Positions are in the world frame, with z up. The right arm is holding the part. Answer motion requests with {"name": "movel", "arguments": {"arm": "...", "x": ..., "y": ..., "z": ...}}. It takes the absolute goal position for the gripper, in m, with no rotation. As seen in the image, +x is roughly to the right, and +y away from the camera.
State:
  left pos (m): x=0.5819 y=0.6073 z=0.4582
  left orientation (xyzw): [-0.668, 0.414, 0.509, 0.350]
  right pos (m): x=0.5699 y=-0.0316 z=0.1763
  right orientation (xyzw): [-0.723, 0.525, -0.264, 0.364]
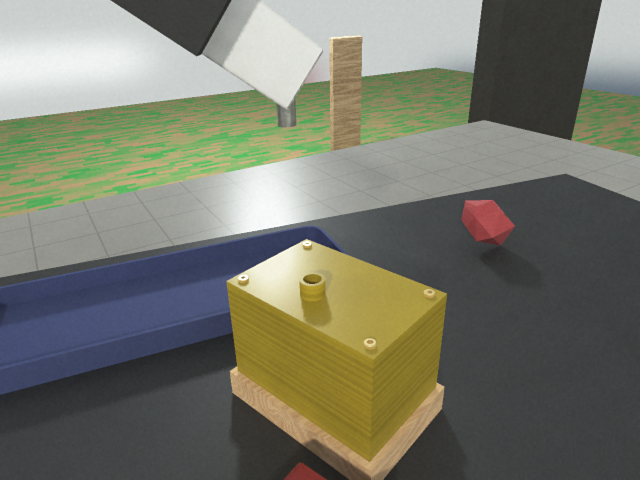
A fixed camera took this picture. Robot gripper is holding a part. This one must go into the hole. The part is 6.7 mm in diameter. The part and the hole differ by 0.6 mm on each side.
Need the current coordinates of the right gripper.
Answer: x=0.5699 y=-0.0316 z=0.1763
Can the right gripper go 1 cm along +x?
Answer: {"name": "movel", "arguments": {"arm": "right", "x": 0.5799, "y": -0.0316, "z": 0.1763}}
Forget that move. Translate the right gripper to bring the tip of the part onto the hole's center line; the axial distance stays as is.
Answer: {"name": "movel", "arguments": {"arm": "right", "x": 0.5771, "y": -0.0283, "z": 0.1763}}
